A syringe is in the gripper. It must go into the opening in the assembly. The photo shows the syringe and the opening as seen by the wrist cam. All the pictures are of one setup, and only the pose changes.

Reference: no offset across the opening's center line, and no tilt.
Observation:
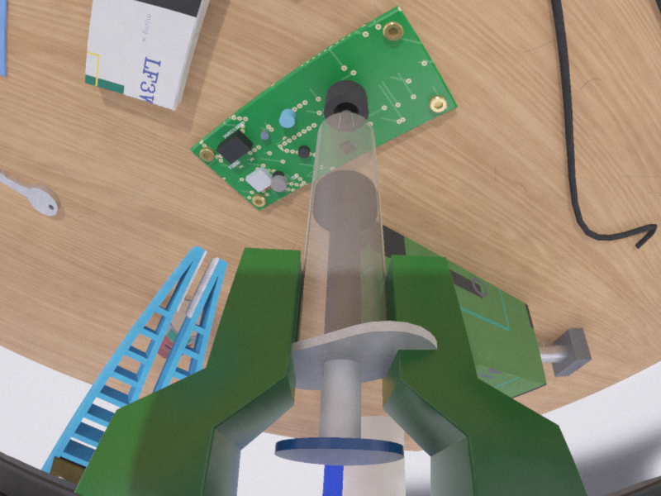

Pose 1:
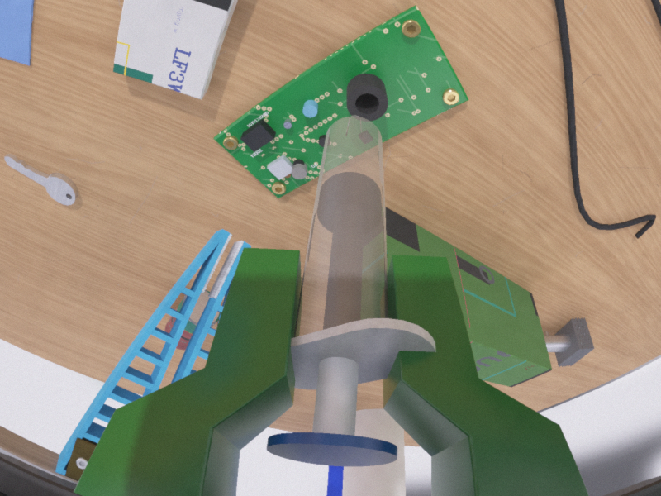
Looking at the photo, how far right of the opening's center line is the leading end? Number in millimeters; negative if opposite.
-4.2
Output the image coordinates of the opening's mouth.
[367, 103]
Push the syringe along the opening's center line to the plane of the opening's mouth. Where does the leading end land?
[354, 104]
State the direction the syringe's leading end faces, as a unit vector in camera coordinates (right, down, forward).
[0.08, -0.75, 0.66]

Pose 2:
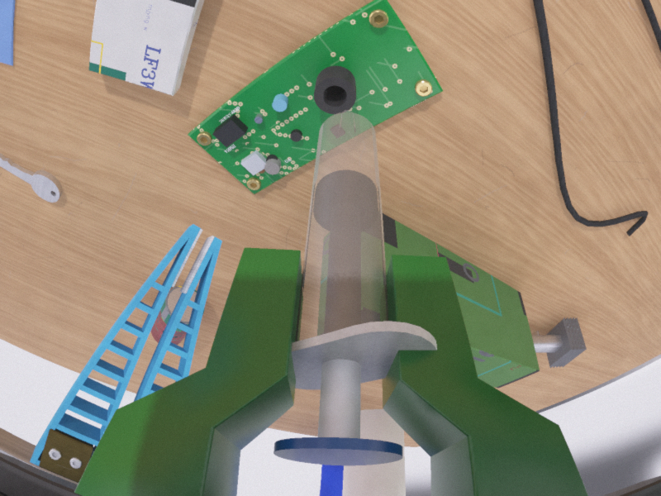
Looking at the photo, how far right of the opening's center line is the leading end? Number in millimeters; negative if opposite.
4.2
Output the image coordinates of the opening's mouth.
[334, 96]
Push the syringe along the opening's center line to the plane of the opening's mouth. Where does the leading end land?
[347, 100]
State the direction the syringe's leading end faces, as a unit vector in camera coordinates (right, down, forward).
[0.04, -0.77, 0.64]

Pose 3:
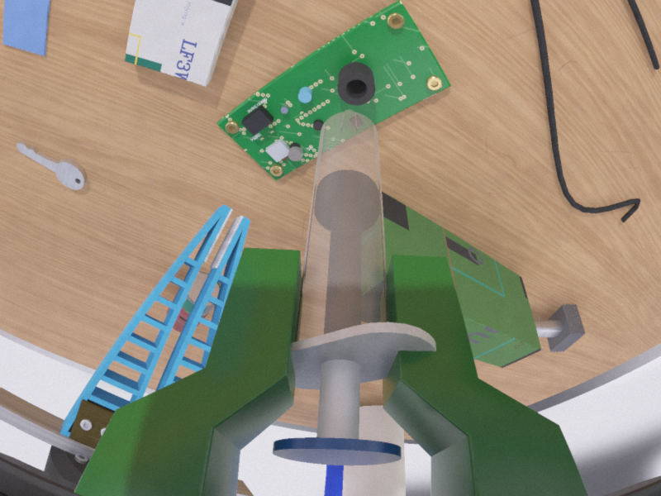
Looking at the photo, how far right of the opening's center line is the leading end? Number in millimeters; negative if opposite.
-2.5
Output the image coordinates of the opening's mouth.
[356, 89]
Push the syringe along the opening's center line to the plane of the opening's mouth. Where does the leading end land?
[349, 81]
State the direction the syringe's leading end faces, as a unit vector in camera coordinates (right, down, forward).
[0.05, -0.77, 0.64]

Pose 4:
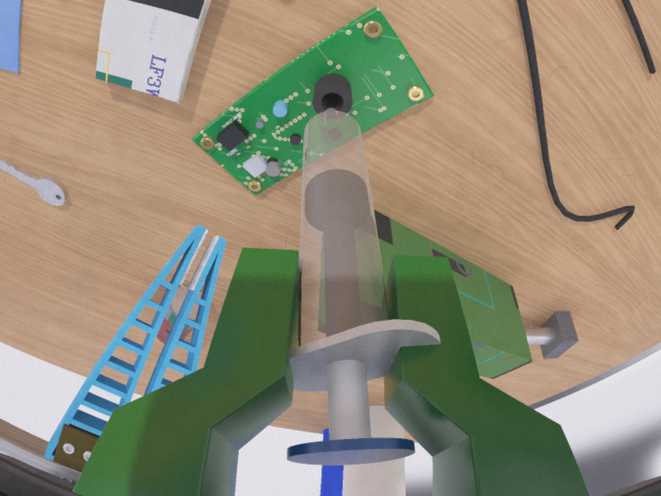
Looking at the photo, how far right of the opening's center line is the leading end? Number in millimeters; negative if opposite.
-0.3
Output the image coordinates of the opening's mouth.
[332, 102]
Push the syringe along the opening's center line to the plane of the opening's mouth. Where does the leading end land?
[332, 90]
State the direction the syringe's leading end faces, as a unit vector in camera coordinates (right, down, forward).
[-0.03, -0.77, 0.63]

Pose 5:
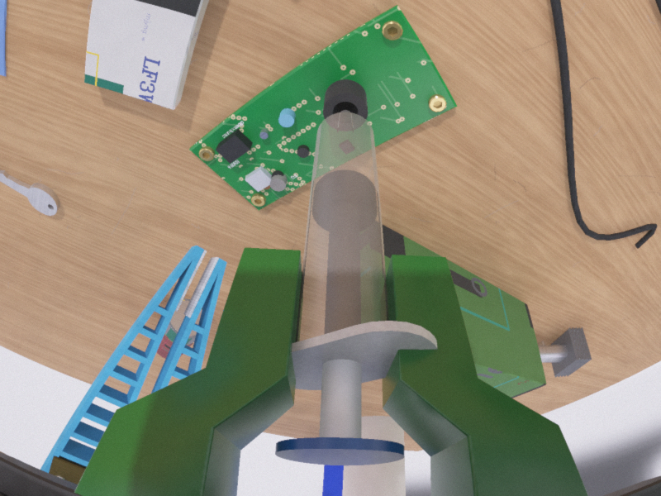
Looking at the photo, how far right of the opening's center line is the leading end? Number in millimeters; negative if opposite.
0.0
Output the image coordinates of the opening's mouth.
[345, 112]
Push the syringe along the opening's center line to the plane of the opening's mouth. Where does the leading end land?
[345, 113]
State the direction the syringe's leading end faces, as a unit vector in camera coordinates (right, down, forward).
[0.03, -0.77, 0.64]

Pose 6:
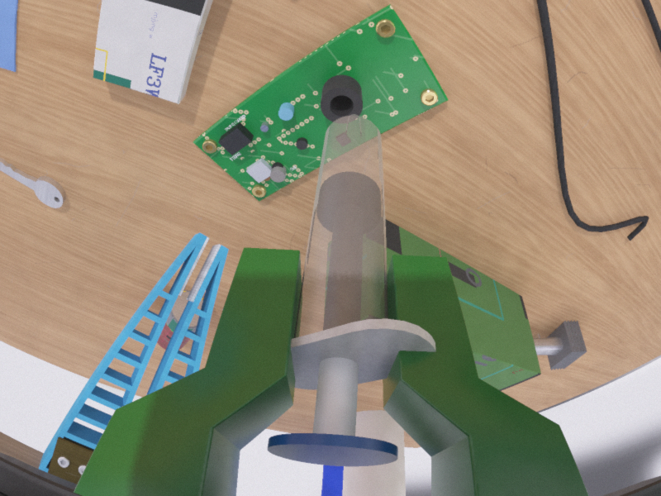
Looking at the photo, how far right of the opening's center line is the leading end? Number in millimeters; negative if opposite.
3.9
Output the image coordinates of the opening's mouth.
[341, 105]
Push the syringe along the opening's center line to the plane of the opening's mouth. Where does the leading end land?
[353, 106]
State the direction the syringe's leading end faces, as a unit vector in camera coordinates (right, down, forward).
[0.08, -0.75, 0.66]

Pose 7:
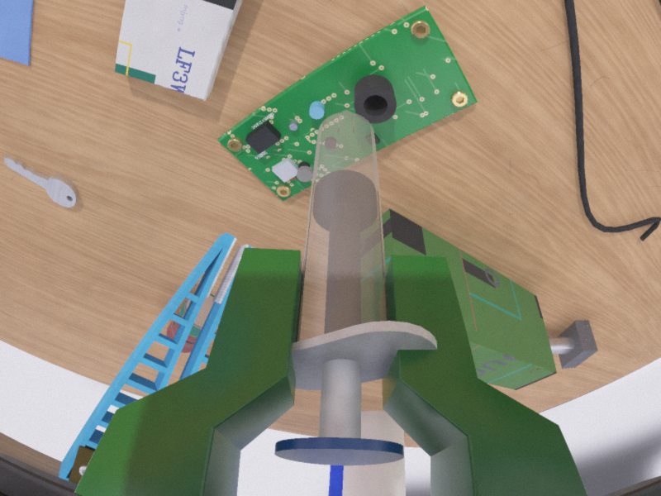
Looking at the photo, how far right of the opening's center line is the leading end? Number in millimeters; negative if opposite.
-9.2
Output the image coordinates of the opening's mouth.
[375, 105]
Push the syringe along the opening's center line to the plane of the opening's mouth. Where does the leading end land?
[346, 103]
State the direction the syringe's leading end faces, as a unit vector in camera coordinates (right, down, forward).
[0.04, -0.77, 0.64]
